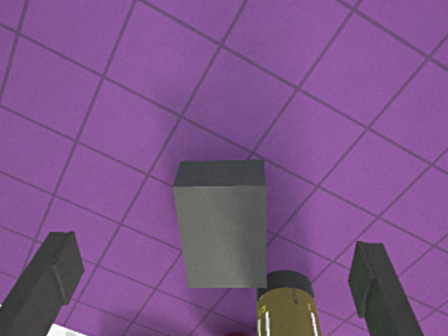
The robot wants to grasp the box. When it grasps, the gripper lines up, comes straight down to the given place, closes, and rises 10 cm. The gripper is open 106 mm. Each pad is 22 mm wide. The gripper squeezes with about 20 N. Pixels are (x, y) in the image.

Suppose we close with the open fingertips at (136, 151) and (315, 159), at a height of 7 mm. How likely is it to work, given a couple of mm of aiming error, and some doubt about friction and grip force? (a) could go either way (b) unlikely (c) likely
a
